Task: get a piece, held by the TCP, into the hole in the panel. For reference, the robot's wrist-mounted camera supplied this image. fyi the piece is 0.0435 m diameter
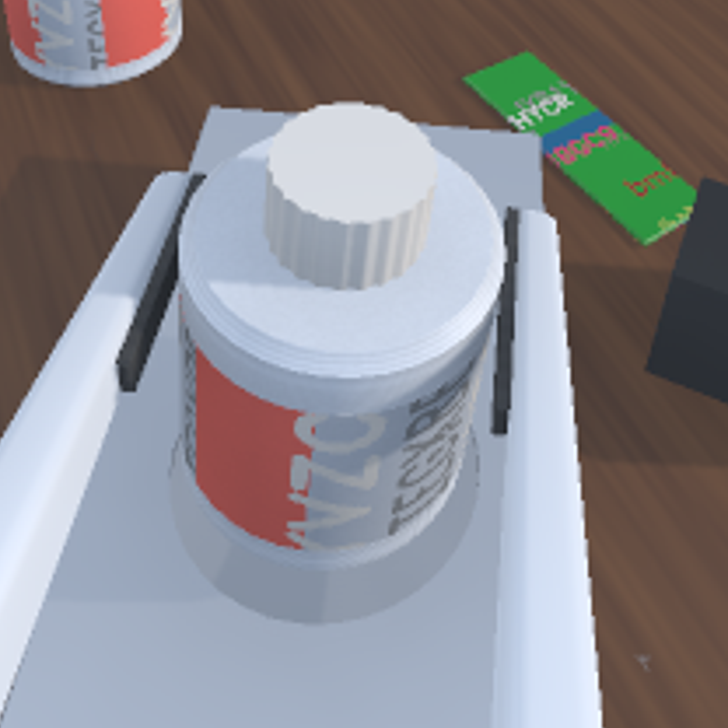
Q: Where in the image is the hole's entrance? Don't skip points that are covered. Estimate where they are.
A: [327, 460]
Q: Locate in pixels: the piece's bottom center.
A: [324, 434]
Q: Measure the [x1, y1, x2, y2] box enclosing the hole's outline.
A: [170, 332, 478, 623]
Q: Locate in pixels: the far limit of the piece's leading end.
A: [327, 328]
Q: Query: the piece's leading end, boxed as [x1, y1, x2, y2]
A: [195, 328, 448, 563]
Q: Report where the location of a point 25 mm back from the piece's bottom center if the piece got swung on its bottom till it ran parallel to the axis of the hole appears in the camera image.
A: [327, 329]
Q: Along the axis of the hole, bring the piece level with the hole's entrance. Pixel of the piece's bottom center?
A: [323, 461]
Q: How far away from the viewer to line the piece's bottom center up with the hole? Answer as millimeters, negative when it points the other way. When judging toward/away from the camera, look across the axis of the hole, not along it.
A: 0
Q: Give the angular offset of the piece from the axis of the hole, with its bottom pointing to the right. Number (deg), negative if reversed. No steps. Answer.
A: -2.6
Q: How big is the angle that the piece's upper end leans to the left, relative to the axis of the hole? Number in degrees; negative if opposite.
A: -2.6
